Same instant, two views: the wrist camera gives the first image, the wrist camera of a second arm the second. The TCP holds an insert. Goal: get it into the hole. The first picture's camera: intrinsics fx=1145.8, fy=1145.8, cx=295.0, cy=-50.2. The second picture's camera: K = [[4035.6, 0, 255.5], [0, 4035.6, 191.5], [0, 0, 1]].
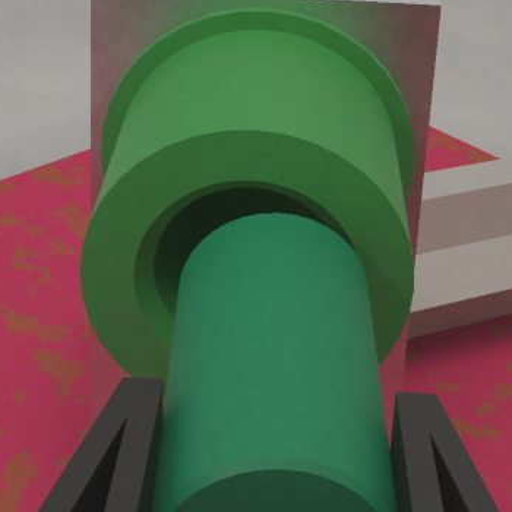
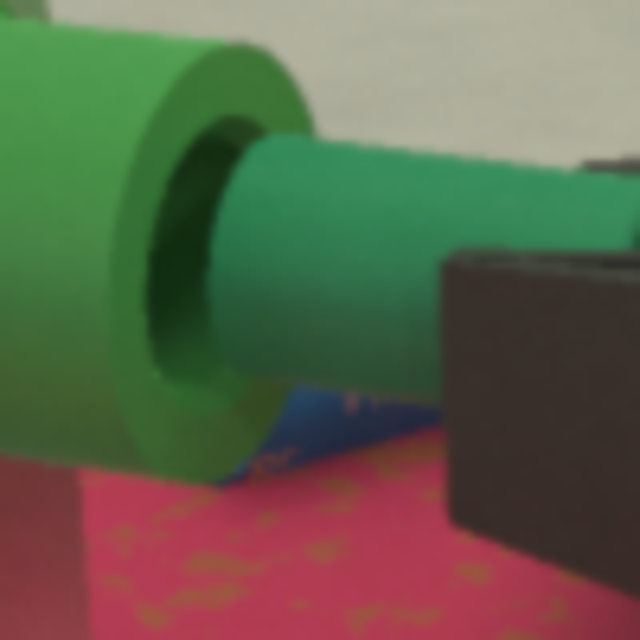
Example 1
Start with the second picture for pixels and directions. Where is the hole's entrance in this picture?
(222, 264)
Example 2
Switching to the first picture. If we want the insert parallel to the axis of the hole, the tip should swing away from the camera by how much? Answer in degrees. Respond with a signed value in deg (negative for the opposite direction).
+1
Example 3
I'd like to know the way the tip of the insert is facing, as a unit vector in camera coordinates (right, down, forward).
[-0.02, -0.33, 0.94]
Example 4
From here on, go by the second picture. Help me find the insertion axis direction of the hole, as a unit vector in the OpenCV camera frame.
[-0.87, -0.11, 0.47]
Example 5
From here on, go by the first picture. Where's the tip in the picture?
(273, 295)
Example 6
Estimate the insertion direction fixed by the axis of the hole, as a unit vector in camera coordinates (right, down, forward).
[0.01, -0.31, 0.95]
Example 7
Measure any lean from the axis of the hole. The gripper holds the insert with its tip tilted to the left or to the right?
The tip is tilted to the left.
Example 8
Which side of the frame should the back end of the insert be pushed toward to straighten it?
Left
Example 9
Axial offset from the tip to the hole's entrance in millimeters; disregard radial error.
2 mm
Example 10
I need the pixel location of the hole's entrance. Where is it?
(246, 281)
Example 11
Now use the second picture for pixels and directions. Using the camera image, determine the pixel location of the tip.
(266, 255)
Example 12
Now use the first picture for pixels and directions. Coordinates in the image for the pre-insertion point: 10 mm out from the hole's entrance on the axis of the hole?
(240, 354)
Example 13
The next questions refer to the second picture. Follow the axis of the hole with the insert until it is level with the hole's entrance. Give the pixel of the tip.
(239, 252)
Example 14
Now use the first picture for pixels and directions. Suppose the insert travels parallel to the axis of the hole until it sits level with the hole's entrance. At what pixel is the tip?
(273, 281)
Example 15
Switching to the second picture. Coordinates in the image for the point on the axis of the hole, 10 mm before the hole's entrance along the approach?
(357, 282)
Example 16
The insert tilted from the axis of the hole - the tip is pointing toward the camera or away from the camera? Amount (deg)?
toward, 2 degrees
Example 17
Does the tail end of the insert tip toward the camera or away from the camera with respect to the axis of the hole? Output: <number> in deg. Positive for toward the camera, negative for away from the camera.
-2
